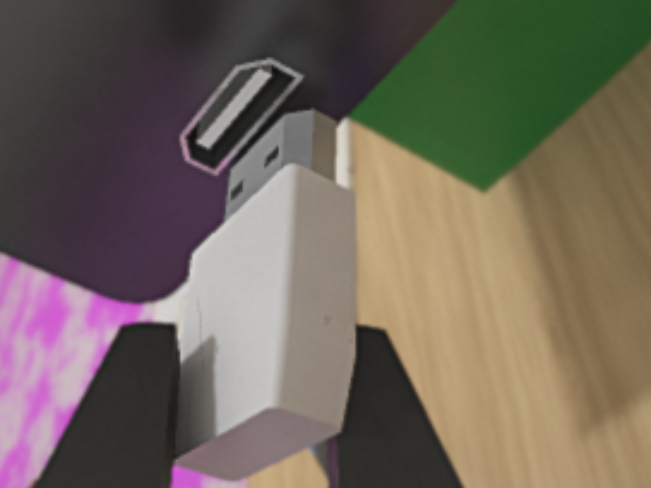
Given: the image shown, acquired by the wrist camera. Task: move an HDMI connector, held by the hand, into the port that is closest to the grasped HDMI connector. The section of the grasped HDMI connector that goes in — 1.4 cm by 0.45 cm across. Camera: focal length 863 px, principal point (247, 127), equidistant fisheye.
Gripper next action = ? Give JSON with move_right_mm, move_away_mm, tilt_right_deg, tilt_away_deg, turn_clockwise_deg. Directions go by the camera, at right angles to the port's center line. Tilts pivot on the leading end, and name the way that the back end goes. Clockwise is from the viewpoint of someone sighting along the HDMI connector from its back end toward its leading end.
{"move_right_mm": -4.3, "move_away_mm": -3.2, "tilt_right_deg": 4, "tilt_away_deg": -6, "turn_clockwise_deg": 1}
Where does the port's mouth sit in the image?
(232, 115)
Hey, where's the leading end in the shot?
(276, 150)
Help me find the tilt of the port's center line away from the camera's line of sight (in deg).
40 degrees
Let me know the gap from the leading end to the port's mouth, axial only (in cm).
0.14 cm
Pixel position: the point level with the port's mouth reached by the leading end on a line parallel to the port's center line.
(276, 140)
